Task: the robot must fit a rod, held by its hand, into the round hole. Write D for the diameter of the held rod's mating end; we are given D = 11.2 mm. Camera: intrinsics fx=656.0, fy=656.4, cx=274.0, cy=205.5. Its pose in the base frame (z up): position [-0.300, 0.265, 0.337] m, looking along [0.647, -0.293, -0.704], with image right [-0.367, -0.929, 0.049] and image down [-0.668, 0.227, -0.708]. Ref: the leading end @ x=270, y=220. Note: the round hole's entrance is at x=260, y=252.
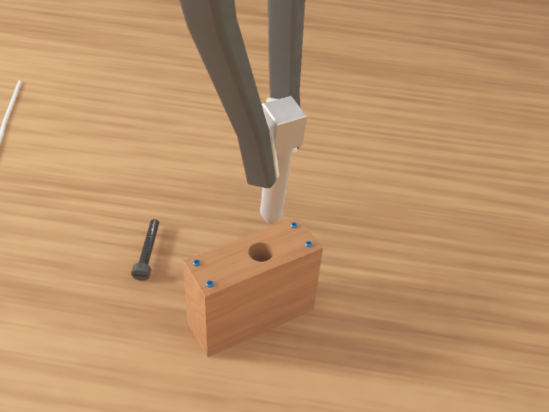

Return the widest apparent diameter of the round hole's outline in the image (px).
25 px

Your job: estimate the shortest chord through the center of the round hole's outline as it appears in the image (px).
19 px

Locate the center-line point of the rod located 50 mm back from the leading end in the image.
x=279, y=149

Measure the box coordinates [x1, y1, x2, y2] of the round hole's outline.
[248, 242, 273, 261]

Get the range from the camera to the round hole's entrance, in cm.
34.5 cm

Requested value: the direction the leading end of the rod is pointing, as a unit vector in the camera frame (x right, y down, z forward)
[-0.08, 0.63, 0.77]

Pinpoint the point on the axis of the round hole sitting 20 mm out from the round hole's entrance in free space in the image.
x=262, y=225

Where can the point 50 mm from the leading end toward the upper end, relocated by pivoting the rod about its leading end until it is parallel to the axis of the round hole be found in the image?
x=275, y=141

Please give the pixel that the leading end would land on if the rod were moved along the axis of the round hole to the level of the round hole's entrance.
x=268, y=254

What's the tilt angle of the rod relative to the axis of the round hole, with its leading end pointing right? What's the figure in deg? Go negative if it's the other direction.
-2

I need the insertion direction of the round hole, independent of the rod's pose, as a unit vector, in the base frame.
[0.00, 0.00, -1.00]

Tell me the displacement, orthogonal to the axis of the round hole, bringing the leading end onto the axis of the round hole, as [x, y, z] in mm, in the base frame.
[2.9, 3.0, 0.0]

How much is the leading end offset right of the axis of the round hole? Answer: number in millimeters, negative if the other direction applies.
4

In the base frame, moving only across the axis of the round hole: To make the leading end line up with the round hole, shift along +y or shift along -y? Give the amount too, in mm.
+y, 3 mm

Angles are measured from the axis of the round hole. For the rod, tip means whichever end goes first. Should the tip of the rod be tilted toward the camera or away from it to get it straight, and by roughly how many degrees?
Toward the camera, 6°

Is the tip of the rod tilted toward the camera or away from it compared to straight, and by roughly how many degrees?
Away from the camera, 6°

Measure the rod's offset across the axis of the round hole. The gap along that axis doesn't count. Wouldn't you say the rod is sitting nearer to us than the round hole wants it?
Yes

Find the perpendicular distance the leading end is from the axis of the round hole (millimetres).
4 mm
